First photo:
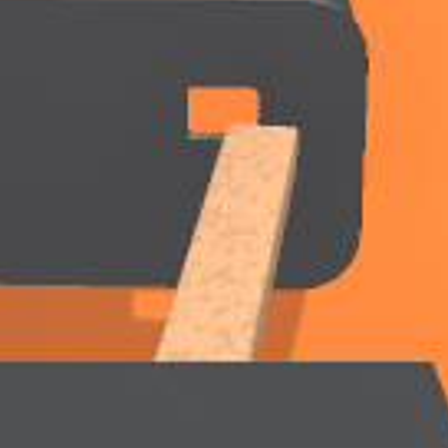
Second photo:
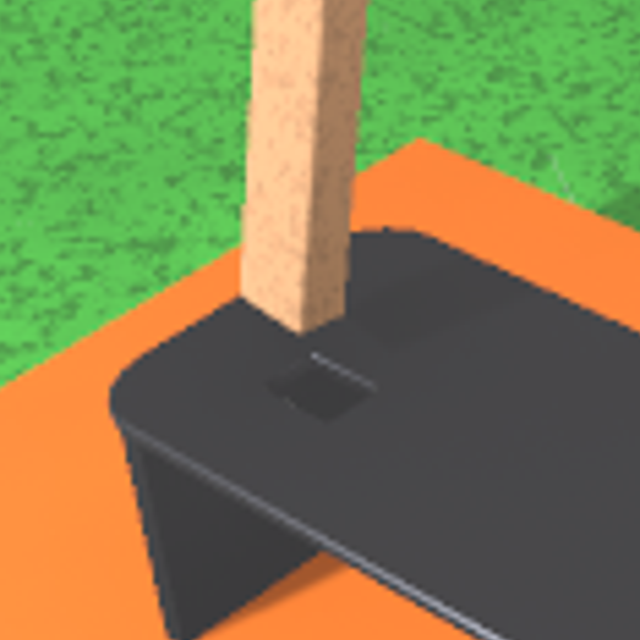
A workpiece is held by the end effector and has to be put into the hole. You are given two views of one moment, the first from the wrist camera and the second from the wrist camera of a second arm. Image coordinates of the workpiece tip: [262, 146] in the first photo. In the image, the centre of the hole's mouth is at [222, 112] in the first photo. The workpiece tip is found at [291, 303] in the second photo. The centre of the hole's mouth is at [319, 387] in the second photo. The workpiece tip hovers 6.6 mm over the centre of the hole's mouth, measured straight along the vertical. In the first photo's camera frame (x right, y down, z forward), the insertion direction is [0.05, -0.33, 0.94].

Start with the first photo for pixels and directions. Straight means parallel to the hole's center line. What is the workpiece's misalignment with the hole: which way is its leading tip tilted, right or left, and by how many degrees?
Right, 6 degrees

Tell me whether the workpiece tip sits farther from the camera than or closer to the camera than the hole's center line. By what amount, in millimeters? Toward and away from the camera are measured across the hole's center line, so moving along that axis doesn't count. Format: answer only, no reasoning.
Farther, 2.2 mm

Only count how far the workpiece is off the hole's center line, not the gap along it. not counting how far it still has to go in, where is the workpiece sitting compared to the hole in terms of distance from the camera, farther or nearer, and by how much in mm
farther, 2.2 mm

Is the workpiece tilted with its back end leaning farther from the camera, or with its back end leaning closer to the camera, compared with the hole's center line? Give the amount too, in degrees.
Farther, 10°

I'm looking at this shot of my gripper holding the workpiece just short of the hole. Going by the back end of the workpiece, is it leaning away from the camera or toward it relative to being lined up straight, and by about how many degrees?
Away from the camera, 10°

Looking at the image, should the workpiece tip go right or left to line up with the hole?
Left

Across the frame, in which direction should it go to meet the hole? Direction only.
left
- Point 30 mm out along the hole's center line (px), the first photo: [213, 193]
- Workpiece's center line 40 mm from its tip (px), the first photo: [216, 326]
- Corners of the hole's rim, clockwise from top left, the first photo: [186, 88], [258, 89], [257, 136], [186, 135]
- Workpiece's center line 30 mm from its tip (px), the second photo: [309, 37]
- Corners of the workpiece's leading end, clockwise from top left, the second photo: [237, 293], [283, 273], [346, 313], [299, 334]
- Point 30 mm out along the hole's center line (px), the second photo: [276, 131]
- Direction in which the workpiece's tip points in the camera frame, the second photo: [-0.11, 0.83, 0.55]
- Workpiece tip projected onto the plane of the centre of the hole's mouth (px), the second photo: [300, 356]
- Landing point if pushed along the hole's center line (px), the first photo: [262, 130]

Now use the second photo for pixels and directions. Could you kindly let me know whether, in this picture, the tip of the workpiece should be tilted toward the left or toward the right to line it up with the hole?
The tip should be tilted toward the right.

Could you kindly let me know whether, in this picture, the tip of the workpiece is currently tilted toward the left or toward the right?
The tip is tilted toward the left.
